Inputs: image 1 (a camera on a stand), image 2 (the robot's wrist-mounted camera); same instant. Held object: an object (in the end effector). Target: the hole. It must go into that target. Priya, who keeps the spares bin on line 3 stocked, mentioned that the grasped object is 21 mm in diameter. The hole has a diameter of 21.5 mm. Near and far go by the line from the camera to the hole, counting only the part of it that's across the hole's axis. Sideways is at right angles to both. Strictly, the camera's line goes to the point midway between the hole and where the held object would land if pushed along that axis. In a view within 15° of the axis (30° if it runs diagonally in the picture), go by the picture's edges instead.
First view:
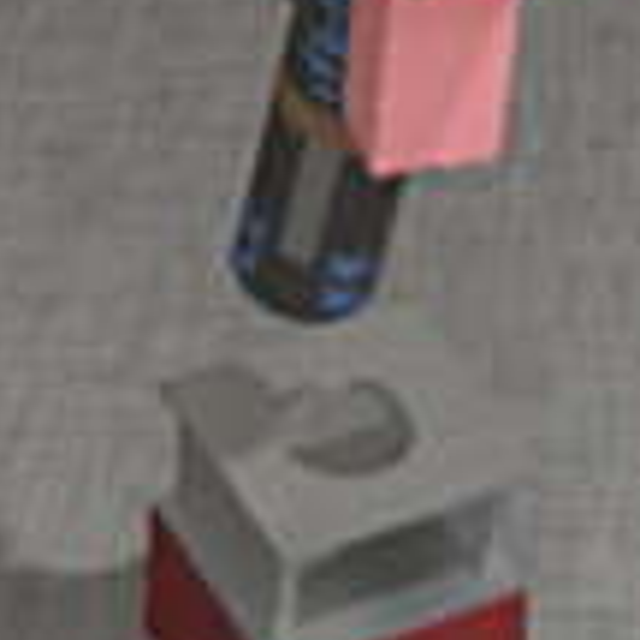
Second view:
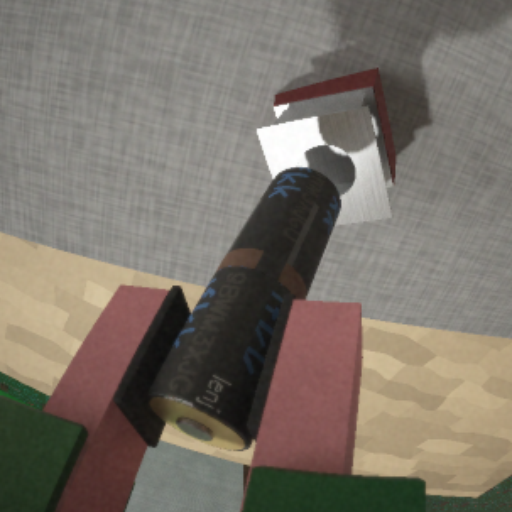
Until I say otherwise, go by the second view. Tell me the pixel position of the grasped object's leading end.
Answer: x=305, y=197
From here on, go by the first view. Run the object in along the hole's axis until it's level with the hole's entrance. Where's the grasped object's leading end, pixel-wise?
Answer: x=289, y=438
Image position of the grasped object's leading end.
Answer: x=303, y=269
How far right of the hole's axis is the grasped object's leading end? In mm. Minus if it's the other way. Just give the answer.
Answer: -7.9
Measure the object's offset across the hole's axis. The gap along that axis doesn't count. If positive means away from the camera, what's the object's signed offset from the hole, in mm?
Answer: -3.5 mm
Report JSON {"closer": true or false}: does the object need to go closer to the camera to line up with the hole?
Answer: {"closer": false}
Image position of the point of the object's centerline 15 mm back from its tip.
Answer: x=324, y=194
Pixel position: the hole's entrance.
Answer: x=343, y=426
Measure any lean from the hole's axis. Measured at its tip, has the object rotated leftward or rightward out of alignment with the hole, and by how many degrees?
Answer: Leftward, 7.7°
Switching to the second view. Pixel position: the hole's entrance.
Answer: x=326, y=172
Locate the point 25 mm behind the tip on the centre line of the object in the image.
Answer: x=274, y=258
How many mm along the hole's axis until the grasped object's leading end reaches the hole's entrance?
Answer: 32.3 mm
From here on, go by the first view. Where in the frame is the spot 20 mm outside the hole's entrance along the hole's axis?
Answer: x=354, y=323
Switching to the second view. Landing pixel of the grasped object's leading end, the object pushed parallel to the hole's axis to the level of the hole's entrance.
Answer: x=323, y=150
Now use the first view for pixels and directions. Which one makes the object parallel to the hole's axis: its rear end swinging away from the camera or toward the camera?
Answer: Away
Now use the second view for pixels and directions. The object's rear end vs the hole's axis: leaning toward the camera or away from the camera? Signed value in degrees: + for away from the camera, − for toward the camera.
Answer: 7.7
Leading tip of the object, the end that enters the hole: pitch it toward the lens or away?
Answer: Away
